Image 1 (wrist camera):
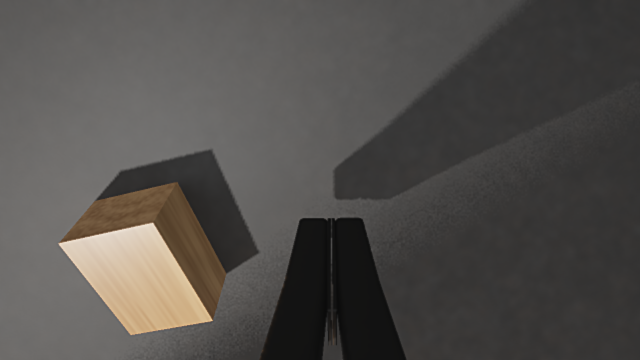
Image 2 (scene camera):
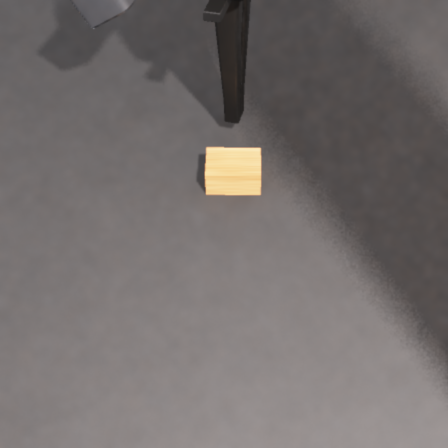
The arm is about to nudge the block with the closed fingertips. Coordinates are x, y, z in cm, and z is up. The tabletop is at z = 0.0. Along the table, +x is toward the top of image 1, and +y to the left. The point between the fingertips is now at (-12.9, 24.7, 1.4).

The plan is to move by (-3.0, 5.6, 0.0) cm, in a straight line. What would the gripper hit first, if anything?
The block
